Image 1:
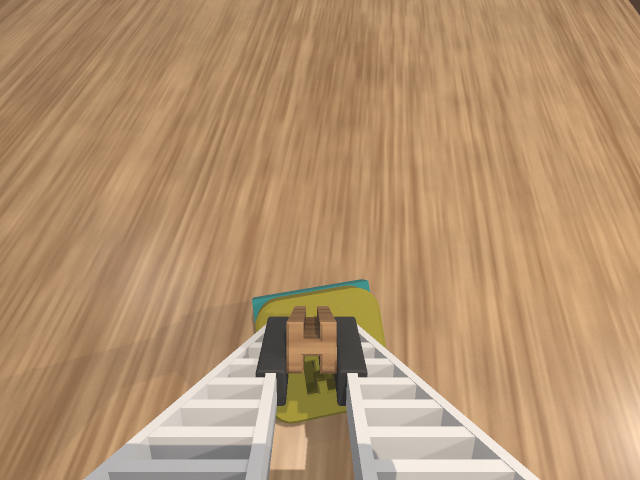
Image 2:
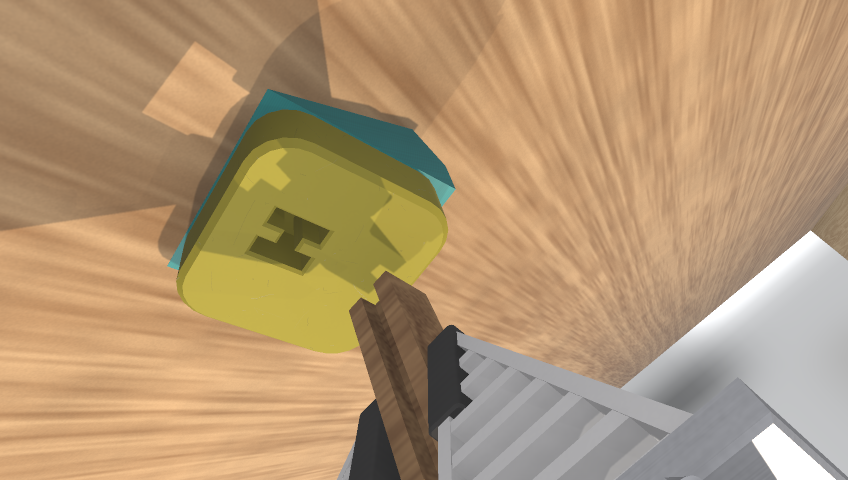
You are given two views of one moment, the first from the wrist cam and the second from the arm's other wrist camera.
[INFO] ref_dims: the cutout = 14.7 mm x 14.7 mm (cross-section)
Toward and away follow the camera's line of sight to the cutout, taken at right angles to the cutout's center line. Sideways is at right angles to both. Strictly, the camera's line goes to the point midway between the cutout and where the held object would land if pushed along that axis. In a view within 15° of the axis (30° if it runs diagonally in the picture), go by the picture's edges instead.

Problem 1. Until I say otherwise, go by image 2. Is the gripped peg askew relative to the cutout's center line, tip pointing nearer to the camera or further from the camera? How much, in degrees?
Further, 3°
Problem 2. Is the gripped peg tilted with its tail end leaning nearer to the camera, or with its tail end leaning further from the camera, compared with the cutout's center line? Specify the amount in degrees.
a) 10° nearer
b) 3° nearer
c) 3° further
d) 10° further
b
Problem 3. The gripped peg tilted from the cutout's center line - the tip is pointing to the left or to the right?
Left
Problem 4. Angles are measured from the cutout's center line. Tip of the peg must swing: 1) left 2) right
2
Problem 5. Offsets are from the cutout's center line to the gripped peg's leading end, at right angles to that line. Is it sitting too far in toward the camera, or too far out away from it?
Too far out away from it
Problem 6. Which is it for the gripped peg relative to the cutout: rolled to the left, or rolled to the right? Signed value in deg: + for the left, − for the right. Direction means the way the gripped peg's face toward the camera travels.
-9
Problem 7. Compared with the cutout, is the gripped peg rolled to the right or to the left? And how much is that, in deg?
Right, 9°
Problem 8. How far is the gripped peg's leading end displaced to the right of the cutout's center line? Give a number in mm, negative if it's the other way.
23
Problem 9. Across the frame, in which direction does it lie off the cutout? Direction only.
right
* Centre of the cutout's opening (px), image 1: (320, 376)
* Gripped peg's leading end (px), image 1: (311, 322)
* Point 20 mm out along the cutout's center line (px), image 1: (327, 392)
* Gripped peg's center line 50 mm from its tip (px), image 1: (311, 344)
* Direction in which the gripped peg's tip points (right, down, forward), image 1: [0.00, 0.09, 1.00]
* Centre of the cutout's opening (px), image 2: (289, 242)
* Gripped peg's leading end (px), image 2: (387, 300)
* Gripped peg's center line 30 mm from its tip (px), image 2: (421, 385)
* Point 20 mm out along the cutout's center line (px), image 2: (290, 295)
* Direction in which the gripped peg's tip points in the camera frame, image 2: [-0.29, -0.53, 0.79]
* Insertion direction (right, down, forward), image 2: [-0.19, -0.59, 0.78]
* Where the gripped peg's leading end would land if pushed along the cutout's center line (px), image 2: (382, 275)
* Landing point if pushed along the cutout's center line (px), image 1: (309, 318)
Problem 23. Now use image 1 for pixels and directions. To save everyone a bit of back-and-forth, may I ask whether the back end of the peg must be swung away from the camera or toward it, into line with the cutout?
Away
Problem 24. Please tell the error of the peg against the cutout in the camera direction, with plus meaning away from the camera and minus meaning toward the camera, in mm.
-26 mm
